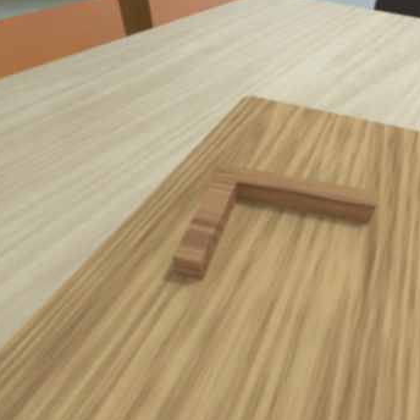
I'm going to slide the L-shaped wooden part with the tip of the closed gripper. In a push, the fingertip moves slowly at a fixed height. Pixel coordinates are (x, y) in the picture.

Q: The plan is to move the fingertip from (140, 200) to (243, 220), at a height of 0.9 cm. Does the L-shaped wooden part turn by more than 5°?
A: Yes
